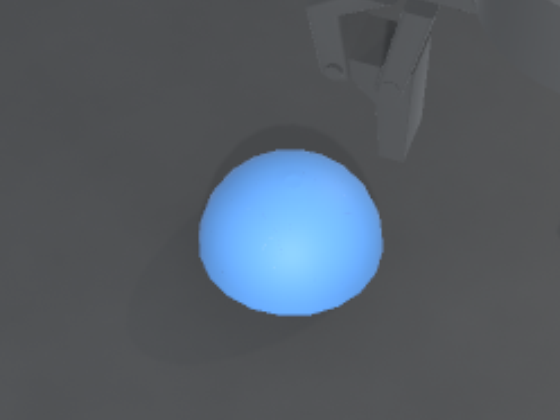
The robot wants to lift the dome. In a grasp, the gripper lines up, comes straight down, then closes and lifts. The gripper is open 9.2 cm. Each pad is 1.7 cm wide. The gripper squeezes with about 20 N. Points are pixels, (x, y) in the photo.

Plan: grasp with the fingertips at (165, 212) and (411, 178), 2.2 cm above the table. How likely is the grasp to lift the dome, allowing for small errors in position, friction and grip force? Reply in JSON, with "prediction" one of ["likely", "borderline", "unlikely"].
{"prediction": "unlikely"}
